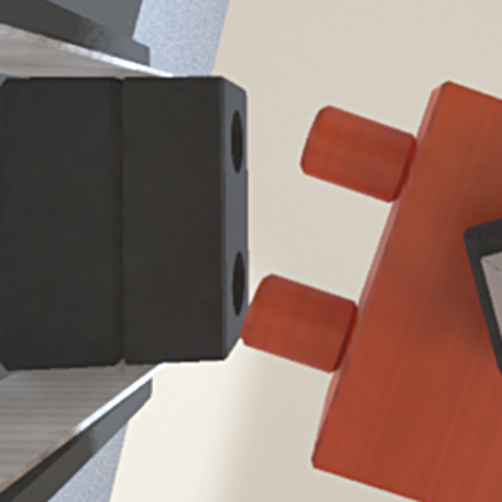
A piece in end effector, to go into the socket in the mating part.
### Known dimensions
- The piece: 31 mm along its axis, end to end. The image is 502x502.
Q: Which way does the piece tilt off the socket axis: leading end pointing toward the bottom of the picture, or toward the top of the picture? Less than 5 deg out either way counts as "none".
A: up
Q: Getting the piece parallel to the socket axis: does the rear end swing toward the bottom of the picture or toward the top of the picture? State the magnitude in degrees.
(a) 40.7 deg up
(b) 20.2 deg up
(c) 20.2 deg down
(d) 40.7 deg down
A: b
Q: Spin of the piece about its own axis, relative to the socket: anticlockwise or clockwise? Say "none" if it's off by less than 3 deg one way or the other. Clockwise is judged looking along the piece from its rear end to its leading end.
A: anticlockwise
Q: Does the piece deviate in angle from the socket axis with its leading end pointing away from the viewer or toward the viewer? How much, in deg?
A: away, 0.1 deg
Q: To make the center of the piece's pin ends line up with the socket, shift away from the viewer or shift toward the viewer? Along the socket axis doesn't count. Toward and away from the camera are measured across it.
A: away
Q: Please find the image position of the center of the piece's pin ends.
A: (281,222)
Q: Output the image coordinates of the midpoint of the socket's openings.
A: (238,212)
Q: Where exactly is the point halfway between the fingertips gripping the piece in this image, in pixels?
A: (460,281)
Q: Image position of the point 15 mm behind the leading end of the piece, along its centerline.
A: (431,273)
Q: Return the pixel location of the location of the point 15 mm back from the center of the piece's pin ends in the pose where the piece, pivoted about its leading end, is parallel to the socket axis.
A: (439,218)
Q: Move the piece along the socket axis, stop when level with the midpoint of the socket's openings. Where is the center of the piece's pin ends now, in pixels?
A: (203,224)
